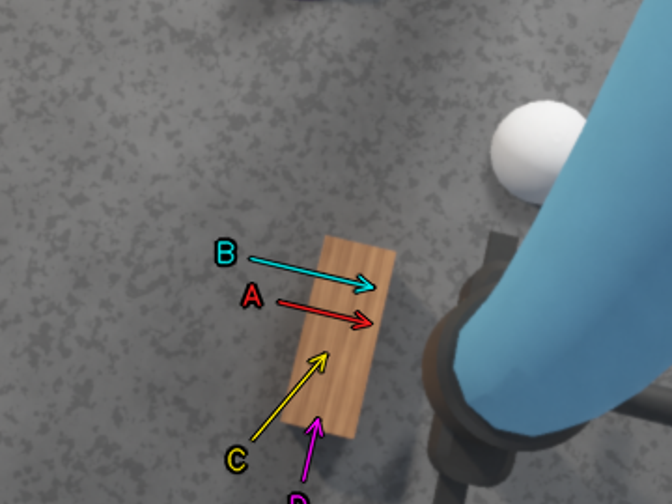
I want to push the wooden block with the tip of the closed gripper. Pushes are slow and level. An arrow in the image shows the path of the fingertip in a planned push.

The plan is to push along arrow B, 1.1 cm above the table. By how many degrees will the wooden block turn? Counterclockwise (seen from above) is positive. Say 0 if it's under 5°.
-36

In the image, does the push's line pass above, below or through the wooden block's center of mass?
Above it

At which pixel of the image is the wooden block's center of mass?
[338, 338]

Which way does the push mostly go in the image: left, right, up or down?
right

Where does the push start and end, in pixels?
From [250, 258] to [372, 287]
